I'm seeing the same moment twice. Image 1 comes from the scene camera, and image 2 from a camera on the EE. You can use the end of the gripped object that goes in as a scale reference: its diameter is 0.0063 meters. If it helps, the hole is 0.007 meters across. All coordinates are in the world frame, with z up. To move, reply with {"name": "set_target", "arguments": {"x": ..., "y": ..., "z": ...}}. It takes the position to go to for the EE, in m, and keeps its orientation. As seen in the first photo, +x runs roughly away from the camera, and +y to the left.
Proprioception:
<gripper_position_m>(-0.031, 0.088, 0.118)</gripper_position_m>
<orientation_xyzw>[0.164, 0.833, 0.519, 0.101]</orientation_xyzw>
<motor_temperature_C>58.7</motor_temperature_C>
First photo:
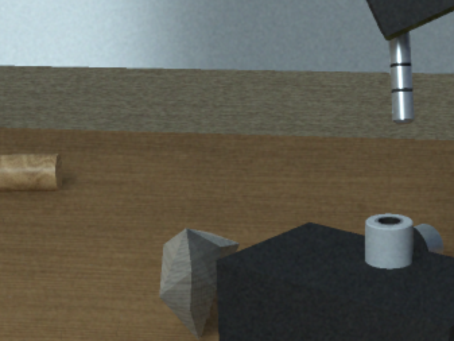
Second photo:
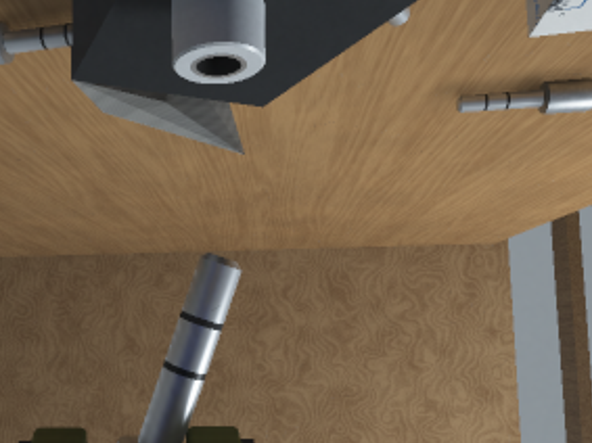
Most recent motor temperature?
58.7 C
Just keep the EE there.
{"name": "set_target", "arguments": {"x": -0.031, "y": 0.088, "z": 0.118}}
